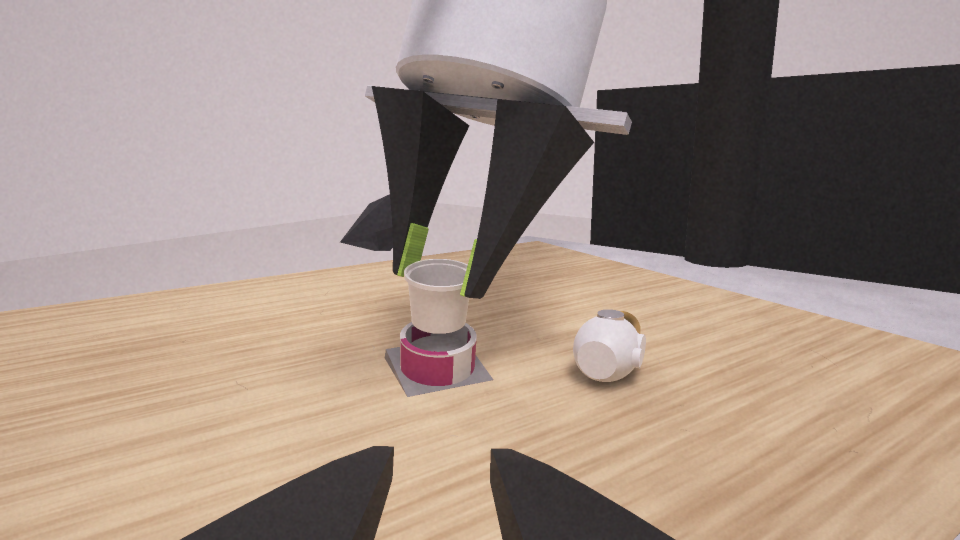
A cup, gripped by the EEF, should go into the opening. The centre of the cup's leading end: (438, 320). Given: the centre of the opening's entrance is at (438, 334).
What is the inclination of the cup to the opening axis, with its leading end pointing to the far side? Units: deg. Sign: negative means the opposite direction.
0
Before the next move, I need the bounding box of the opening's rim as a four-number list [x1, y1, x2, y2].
[405, 318, 471, 351]
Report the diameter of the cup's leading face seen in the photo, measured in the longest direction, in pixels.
54 px
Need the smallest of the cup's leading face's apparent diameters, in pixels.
26 px
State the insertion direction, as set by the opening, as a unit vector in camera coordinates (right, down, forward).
[-0.05, 0.92, 0.39]
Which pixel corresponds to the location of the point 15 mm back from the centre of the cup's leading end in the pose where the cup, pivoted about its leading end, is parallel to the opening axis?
(439, 291)
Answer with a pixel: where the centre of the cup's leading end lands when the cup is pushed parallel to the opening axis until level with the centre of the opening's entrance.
(438, 334)
